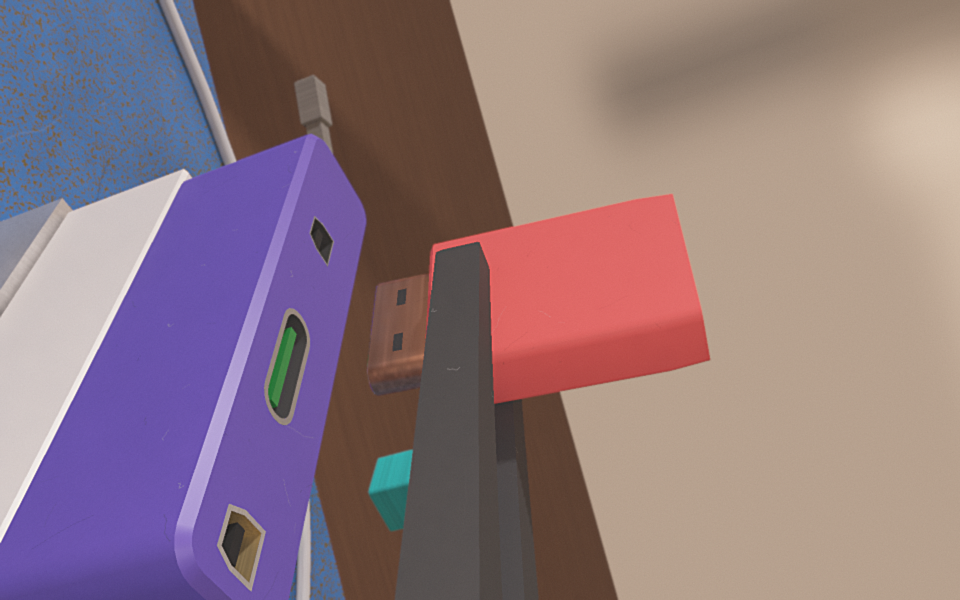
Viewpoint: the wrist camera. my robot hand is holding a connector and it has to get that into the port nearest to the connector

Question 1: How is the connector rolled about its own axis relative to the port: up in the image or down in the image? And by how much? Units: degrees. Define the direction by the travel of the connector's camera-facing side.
down, 4 deg
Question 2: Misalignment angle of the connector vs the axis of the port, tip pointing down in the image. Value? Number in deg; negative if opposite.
-5
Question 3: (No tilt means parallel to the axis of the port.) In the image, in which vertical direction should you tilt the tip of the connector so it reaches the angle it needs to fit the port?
Down
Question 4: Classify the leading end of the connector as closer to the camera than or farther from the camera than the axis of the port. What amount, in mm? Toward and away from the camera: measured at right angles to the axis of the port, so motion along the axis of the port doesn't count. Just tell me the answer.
closer, 7.0 mm
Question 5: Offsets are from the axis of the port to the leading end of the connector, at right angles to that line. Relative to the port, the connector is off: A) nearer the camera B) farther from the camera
A
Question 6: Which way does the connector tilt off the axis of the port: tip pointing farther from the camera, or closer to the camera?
closer
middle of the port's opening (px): (288, 364)
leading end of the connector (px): (378, 337)
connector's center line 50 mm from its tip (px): (675, 276)
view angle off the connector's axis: 72 deg
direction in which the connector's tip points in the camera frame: [-0.96, 0.20, 0.20]
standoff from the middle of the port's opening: 21.0 mm
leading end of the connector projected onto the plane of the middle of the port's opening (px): (270, 370)
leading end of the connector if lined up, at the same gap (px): (392, 333)
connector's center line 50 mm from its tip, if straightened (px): (669, 251)
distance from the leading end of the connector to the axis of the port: 7.0 mm
